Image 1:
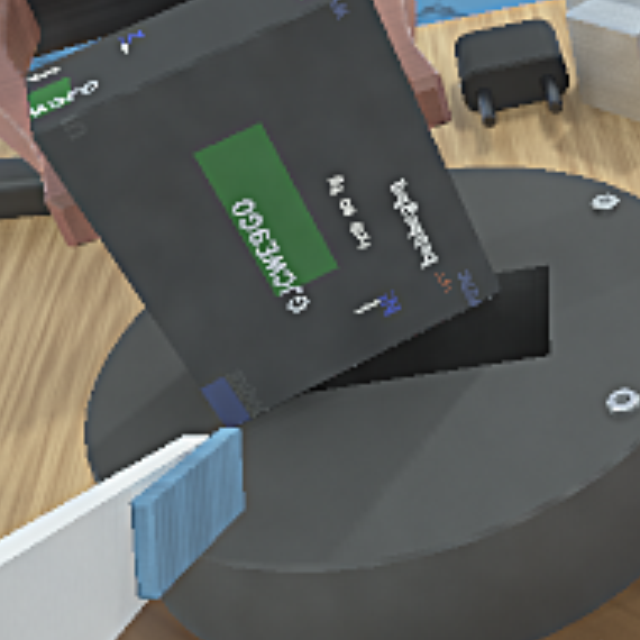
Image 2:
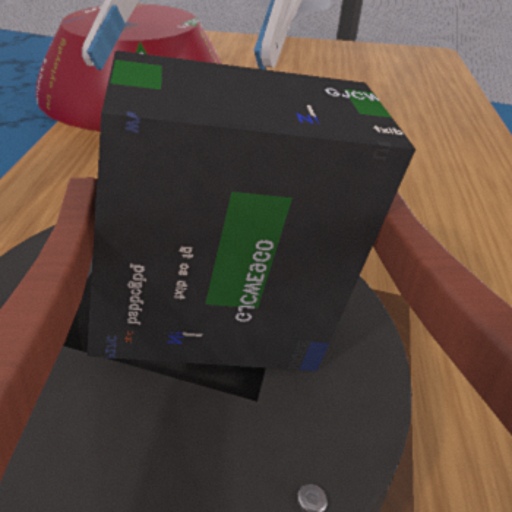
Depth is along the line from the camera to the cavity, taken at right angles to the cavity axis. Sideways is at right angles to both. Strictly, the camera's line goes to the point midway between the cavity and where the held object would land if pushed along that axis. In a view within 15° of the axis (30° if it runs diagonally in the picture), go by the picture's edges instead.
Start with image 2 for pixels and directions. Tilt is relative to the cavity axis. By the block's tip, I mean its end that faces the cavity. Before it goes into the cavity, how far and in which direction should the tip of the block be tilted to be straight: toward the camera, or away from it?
2.1° toward the camera

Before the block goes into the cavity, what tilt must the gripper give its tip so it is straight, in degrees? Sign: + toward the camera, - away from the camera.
+2.1°

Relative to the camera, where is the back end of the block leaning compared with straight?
Toward the camera

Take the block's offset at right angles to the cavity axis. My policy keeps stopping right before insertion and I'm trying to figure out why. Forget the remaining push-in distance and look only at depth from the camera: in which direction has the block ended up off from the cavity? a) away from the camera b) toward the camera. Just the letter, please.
b

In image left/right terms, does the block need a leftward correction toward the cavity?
Yes

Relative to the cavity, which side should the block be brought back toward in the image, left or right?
Left

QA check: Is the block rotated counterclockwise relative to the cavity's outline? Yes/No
Yes

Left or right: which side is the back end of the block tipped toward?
Right

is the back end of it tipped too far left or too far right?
right

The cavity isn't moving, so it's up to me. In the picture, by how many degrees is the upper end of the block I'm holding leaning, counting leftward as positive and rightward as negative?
-7.8°
